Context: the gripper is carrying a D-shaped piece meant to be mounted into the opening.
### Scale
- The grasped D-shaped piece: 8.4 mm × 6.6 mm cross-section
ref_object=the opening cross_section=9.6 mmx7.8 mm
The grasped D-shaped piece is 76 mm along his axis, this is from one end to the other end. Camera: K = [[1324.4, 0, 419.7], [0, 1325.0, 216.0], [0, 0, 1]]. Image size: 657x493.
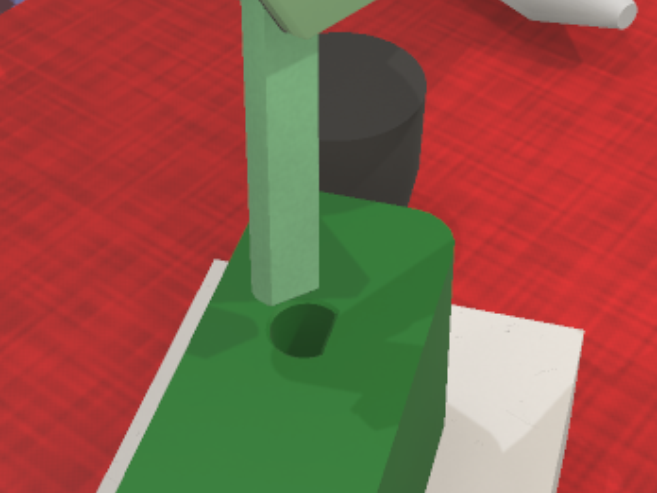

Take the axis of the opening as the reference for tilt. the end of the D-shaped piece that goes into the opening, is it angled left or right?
left

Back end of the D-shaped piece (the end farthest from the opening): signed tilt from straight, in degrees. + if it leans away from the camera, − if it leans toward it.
11°

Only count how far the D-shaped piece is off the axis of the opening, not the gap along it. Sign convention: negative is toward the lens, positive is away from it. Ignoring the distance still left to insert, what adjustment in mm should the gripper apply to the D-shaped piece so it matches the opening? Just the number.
2.4

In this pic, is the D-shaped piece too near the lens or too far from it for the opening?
Too near

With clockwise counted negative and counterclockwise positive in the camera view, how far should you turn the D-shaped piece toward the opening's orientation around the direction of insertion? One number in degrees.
+40°

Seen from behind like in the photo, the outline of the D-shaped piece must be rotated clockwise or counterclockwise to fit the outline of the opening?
counterclockwise

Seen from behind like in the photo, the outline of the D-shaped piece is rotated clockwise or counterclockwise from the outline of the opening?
clockwise

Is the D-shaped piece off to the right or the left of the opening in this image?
The left

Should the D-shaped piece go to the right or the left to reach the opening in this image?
The right

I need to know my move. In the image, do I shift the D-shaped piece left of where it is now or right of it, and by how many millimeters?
Right of it, 2.3 mm
